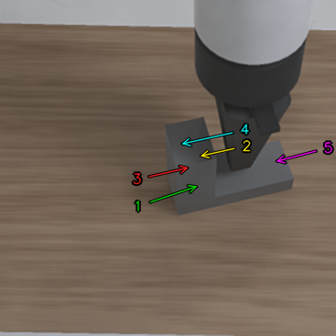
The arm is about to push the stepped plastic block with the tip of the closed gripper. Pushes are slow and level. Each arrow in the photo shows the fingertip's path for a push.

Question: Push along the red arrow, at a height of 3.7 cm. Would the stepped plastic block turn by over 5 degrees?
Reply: No.
